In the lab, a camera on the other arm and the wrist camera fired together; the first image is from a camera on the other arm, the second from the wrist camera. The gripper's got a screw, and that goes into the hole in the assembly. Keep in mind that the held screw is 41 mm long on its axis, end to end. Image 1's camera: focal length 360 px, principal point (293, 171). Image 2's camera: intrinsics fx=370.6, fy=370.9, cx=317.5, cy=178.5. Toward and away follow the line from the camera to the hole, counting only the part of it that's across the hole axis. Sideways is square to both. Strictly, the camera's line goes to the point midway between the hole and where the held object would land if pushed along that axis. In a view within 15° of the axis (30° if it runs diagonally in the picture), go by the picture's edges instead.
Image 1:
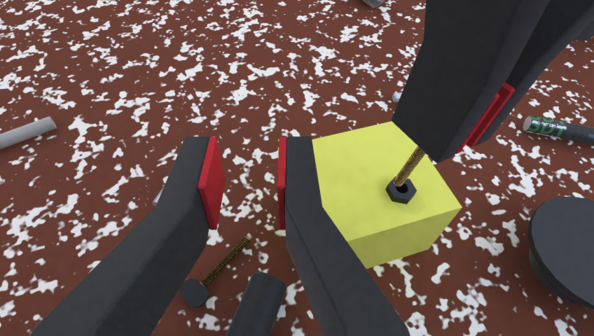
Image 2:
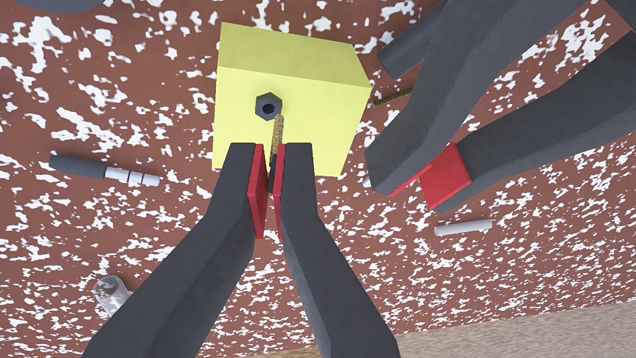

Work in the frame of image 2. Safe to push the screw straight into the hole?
Not yet. Swing the screw's back end 7° right and 4° away from the camera, pivoting on its tip. Shift the screw 0.004 m left and 0.001 m toward the camera. Then push it straight in.
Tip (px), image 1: (397, 182)
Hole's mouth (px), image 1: (402, 187)
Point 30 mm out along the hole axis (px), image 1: (425, 141)
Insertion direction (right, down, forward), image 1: [-0.03, 0.59, 0.81]
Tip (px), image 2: (279, 118)
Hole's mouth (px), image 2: (268, 109)
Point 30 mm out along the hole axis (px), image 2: (272, 156)
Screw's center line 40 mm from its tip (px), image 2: (272, 182)
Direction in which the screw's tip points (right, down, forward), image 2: [-0.02, -0.65, 0.76]
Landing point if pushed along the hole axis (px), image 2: (278, 109)
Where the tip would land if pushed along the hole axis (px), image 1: (393, 190)
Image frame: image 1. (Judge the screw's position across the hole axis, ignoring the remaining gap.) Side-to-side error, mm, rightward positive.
-2 mm
